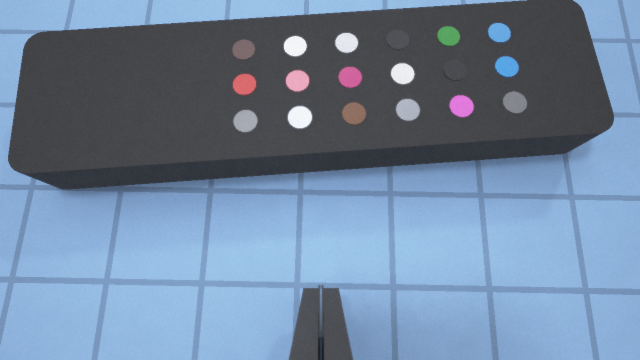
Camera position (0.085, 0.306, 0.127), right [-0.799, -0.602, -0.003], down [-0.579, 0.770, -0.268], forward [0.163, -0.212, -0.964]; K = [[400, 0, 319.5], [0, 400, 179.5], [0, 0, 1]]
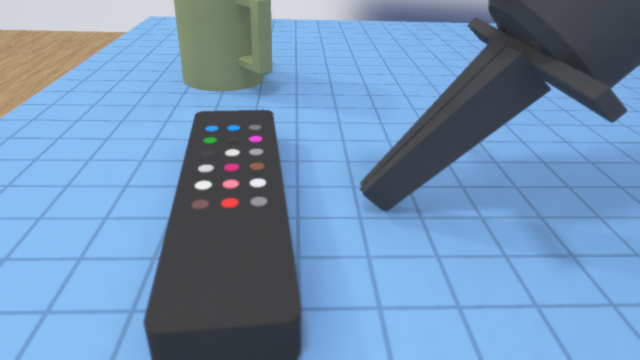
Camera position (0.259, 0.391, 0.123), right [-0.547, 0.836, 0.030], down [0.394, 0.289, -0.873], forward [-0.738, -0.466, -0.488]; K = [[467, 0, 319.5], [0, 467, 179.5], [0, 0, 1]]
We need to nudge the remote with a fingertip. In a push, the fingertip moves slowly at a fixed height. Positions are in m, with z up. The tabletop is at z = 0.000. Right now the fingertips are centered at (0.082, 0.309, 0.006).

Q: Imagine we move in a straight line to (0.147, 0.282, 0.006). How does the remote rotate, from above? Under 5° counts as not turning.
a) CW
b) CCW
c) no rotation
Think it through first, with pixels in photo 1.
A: The push goes from (321, 307) to (213, 112).
In photo 1, it goes mostly up.
The center of mass is at (311, 94). Projected to the push's height, it's at (311, 99).
The push's line passes left of the center of mass.
Pushing up, left of the center of mass, turns it clockwise.
Answer: a

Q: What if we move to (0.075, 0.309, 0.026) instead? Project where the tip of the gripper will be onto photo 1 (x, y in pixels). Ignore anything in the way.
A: (343, 327)
